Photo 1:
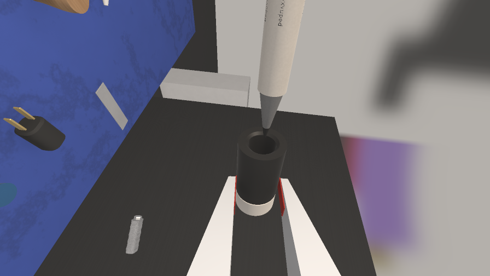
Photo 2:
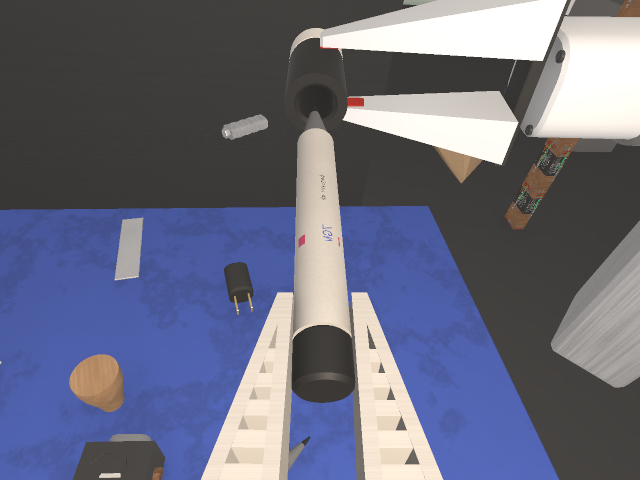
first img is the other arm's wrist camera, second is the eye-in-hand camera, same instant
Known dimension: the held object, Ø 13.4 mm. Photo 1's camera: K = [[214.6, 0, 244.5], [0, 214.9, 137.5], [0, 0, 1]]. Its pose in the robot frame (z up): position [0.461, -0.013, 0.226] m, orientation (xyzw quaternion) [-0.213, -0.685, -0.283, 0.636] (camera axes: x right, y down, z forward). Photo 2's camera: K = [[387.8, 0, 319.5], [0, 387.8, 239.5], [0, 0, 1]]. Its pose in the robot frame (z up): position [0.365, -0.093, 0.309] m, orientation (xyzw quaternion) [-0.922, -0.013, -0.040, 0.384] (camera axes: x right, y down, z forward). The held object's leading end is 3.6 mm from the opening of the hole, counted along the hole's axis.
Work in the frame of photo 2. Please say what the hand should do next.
It's lined up and straight, so guide it straight in.
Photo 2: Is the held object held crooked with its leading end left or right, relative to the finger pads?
Left
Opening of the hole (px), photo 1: (262,142)
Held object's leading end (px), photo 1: (264,136)
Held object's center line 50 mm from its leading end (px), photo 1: (279,42)
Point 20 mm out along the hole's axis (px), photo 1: (266,112)
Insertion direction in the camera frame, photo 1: [-0.05, 0.75, 0.66]
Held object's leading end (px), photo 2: (314,107)
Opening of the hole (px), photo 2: (316,104)
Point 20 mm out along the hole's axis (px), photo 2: (315,128)
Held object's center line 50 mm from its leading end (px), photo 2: (316,177)
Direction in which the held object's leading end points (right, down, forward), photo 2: [-0.03, -0.72, 0.70]
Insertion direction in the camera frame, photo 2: [-0.01, -0.72, 0.70]
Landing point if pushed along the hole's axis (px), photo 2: (314,103)
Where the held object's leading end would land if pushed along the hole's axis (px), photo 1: (264,141)
